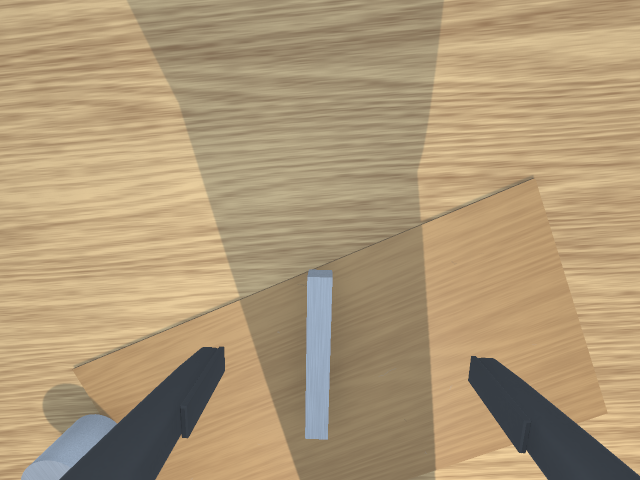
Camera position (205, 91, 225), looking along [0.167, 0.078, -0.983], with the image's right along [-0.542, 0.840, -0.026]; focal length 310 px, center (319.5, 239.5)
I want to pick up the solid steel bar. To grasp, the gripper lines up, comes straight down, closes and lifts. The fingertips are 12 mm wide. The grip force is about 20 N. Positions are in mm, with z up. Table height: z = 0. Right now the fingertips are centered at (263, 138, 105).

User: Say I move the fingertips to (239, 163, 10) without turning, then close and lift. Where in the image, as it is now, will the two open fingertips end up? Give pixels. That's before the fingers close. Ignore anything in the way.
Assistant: (314, 276) and (458, 281)

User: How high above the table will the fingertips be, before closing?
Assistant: 10 mm

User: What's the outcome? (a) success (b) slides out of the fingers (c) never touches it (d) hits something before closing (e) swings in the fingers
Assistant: d

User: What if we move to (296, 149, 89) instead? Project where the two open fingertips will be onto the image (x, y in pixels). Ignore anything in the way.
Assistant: (223, 400) and (430, 409)

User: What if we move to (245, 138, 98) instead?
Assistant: (250, 317) and (487, 326)

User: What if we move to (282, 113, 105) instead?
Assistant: (153, 361) and (393, 371)

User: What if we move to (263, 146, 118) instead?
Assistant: (231, 387) and (500, 398)

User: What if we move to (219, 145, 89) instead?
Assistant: (297, 271) and (525, 279)

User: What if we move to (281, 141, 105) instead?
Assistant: (211, 392) and (448, 402)

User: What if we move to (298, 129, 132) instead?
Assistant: (129, 460) and (418, 474)
